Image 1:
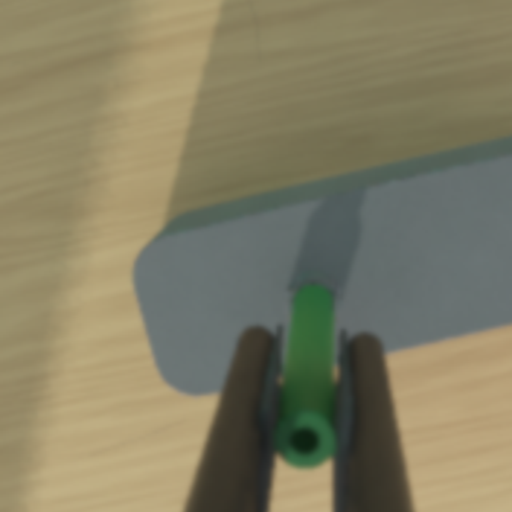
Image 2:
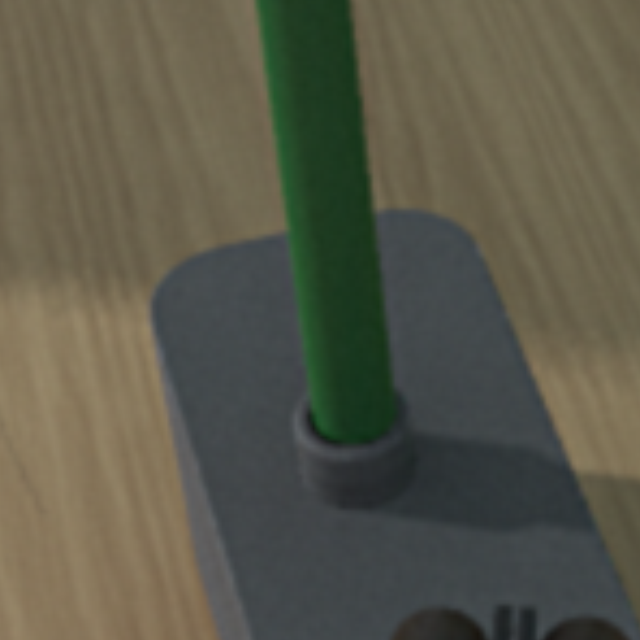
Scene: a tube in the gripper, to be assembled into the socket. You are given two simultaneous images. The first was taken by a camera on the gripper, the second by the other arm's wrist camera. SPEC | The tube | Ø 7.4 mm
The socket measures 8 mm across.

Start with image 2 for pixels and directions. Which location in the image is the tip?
(355, 413)

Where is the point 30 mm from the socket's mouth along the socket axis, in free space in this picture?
(318, 154)

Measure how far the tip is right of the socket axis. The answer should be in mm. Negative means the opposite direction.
0.3

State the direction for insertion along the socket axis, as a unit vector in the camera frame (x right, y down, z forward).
[0.01, 0.66, 0.75]

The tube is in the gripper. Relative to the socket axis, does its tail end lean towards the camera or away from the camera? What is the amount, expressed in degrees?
0 deg

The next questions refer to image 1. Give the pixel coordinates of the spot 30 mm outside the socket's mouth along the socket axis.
(311, 345)

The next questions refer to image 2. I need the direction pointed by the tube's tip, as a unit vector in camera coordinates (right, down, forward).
[0.01, 0.66, 0.75]

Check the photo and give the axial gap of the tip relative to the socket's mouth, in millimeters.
0.2

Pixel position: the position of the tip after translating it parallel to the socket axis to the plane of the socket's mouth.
(355, 414)

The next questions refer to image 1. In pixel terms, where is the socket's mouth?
(313, 305)

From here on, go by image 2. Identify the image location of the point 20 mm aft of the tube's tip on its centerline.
(333, 244)

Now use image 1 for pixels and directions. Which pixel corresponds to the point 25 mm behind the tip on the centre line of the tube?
(311, 336)

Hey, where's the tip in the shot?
(313, 304)

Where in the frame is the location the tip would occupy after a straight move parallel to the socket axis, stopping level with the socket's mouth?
(313, 303)

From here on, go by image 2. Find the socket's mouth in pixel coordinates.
(352, 414)
